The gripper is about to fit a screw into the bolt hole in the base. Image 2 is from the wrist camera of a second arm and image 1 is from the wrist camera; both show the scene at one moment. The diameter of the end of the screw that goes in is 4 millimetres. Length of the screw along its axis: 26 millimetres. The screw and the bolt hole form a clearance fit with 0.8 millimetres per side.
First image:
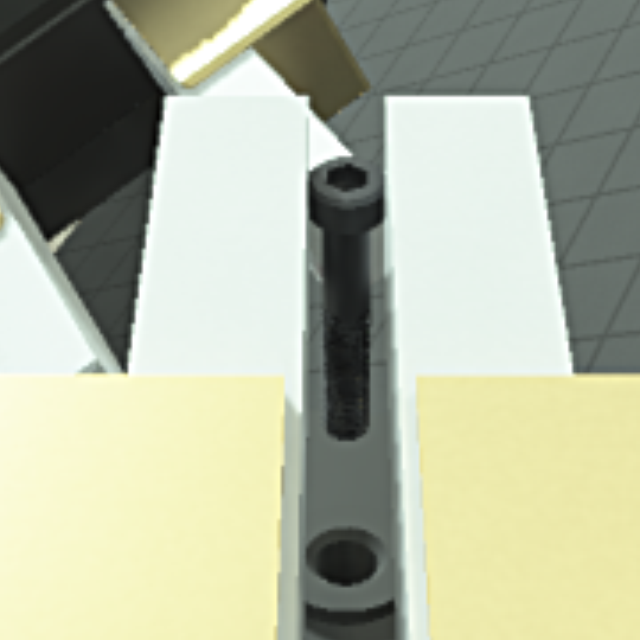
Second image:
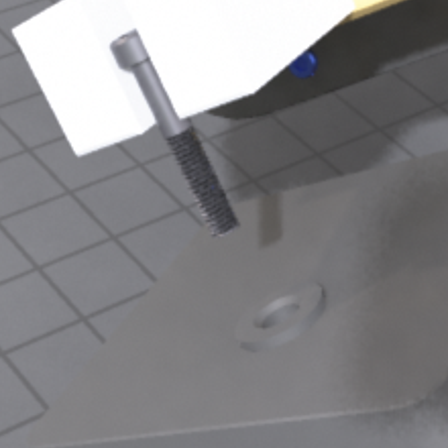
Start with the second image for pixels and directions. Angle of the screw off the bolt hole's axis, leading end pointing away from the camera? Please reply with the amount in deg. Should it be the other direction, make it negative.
-6
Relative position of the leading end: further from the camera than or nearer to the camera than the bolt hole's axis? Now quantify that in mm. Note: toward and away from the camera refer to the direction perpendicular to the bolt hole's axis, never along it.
nearer, 0.8 mm
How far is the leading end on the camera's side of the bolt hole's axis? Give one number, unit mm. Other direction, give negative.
0.8
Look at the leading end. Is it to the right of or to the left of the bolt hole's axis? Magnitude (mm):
left, 0.6 mm
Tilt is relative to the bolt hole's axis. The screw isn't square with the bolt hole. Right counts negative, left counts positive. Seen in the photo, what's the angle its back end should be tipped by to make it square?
4°
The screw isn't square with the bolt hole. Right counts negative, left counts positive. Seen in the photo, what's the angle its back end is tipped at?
-4°
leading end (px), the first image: (346, 425)
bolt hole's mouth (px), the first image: (346, 555)
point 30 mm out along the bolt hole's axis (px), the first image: (346, 260)
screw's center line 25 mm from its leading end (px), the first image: (347, 187)
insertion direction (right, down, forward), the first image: [0.00, 0.91, 0.41]
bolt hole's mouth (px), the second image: (277, 311)
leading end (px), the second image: (226, 231)
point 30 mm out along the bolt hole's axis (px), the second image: (161, 108)
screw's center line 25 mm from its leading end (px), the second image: (134, 40)
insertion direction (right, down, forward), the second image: [0.47, 0.74, 0.48]
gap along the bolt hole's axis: 13.2 mm
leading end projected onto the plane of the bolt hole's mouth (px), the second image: (275, 316)
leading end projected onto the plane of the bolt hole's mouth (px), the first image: (345, 548)
